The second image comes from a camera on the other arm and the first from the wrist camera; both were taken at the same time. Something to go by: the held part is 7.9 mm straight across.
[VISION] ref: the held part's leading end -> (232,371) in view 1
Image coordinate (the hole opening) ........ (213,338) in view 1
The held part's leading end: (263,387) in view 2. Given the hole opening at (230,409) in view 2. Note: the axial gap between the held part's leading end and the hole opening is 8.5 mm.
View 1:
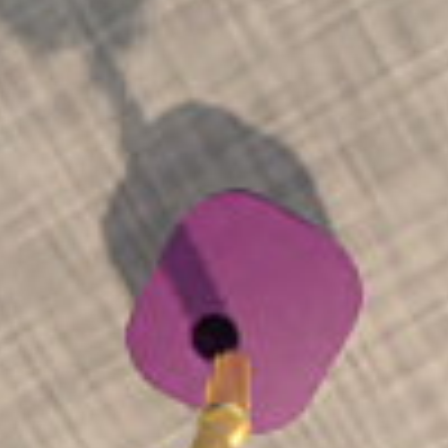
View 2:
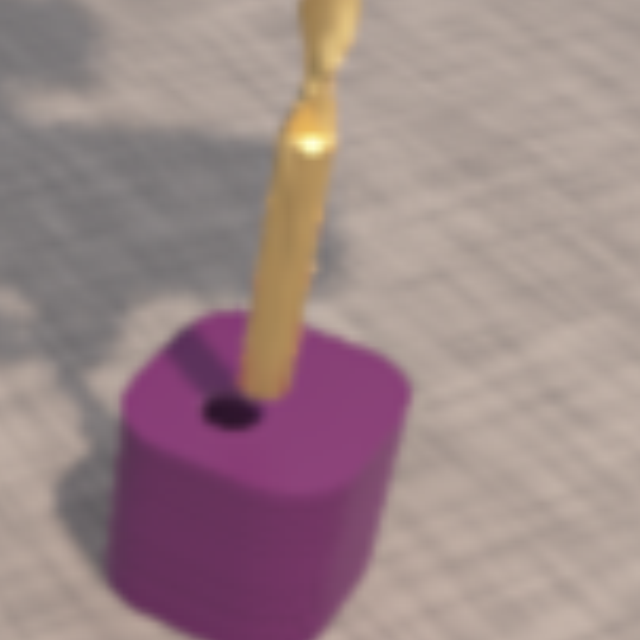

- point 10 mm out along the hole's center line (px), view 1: (211,346)
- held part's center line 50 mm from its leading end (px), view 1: (220,438)
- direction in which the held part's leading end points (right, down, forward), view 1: [0.00, -0.22, 0.97]
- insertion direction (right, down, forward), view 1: [0.00, -0.22, 0.97]
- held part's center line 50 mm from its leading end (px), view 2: (315,87)
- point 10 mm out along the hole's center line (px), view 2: (238,358)
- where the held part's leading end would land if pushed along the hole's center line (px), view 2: (256,430)
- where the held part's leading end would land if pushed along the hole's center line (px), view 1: (233,363)
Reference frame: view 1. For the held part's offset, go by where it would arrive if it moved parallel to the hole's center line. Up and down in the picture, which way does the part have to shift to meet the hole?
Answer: Up
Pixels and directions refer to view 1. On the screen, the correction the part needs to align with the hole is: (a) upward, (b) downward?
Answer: (a) upward
